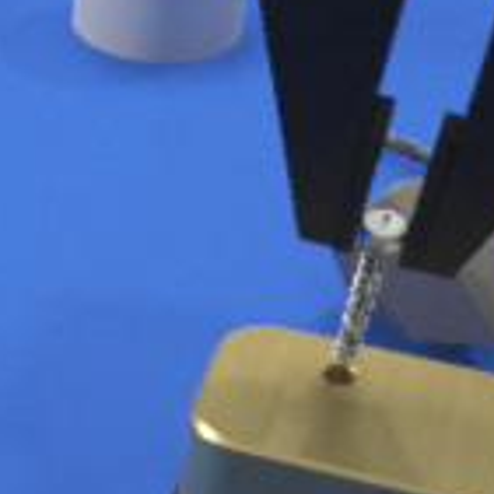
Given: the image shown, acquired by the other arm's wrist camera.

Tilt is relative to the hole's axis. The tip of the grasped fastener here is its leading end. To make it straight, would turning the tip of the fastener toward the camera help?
Yes
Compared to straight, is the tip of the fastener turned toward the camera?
No
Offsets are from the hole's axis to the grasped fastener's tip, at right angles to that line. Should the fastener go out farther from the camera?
No
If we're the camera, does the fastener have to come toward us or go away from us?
toward us
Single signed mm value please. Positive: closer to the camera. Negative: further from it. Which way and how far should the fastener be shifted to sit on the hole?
2
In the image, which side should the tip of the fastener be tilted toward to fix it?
Right
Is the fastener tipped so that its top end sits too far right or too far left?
right
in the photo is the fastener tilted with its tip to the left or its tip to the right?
left
